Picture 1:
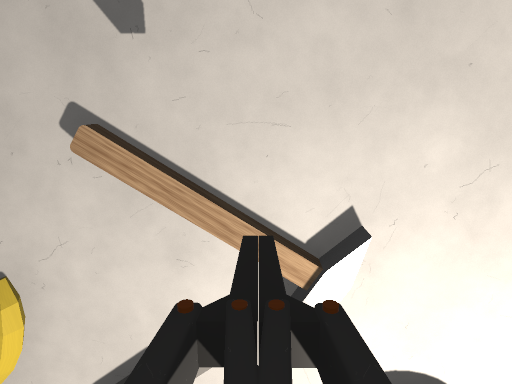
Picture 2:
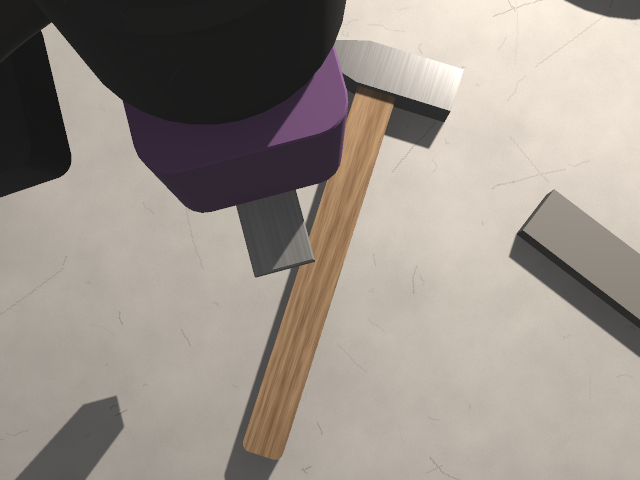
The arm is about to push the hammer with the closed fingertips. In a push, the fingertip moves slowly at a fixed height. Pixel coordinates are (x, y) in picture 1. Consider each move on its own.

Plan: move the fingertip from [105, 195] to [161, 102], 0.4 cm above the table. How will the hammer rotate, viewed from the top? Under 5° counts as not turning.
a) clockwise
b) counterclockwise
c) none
a

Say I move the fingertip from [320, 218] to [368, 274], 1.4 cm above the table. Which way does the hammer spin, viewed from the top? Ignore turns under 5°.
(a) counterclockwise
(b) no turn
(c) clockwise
c

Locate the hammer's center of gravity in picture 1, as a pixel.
[309, 277]

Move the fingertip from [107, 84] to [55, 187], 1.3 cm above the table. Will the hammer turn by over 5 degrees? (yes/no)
yes

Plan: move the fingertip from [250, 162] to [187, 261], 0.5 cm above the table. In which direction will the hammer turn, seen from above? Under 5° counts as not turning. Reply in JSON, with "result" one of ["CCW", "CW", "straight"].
{"result": "CCW"}

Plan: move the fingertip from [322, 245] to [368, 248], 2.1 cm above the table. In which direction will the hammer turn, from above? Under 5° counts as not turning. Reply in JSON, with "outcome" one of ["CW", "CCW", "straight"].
{"outcome": "CW"}
